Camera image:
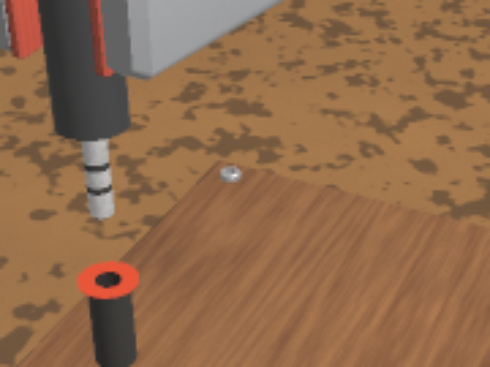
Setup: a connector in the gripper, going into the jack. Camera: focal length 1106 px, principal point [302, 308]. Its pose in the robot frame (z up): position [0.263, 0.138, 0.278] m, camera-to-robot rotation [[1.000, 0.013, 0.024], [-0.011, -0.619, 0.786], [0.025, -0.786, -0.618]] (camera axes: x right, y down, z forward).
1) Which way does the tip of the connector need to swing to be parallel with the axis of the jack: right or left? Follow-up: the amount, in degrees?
0 degrees

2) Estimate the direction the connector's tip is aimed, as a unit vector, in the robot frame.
[0.02, -0.07, -1.00]

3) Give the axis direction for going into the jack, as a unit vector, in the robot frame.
[0.00, 0.00, -1.00]

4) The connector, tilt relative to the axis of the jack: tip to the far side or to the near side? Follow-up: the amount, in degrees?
Near side, 4 degrees

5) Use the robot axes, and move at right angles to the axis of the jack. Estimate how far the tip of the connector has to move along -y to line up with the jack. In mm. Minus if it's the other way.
0

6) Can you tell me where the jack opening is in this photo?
[108, 279]

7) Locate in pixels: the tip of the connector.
[102, 215]

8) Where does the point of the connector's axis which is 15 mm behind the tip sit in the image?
[91, 118]

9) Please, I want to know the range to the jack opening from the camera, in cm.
16.7 cm

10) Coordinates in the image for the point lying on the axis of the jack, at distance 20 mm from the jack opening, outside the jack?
[96, 163]

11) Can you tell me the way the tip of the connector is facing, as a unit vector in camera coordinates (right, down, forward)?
[-0.01, 0.83, 0.56]

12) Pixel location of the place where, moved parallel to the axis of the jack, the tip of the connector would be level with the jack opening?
[109, 280]

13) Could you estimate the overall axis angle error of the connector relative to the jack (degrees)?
4 degrees
